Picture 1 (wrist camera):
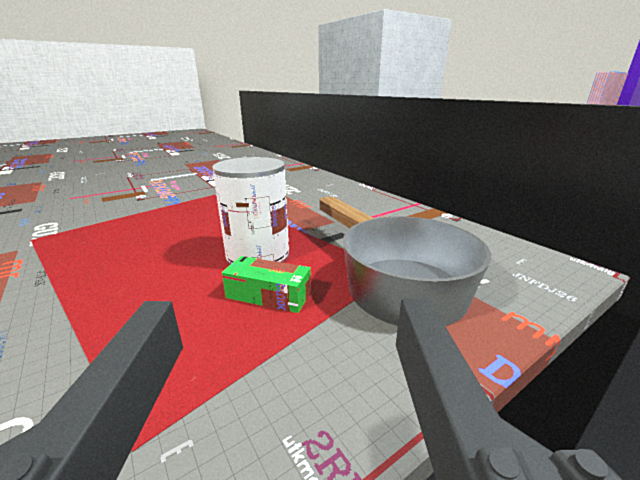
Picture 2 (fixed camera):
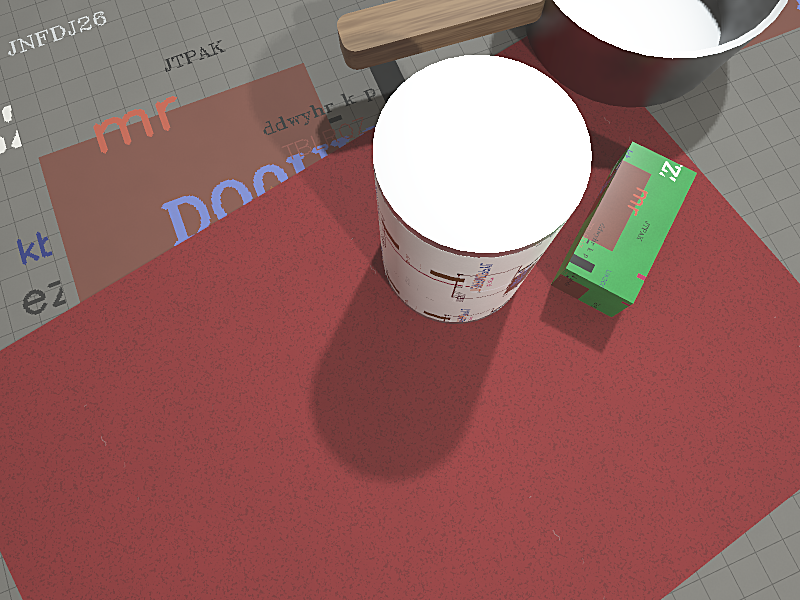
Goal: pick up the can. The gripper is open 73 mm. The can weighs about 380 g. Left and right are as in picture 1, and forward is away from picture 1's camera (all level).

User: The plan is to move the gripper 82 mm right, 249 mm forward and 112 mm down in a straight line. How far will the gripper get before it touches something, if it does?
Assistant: About 140 mm
